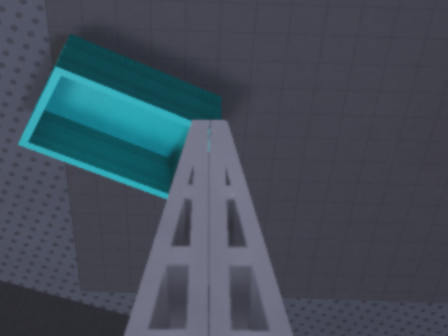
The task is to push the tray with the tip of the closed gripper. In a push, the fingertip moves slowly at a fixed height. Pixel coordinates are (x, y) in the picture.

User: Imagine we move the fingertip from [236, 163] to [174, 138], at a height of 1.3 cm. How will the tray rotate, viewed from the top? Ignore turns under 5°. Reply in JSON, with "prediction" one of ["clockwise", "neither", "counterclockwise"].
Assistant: {"prediction": "neither"}
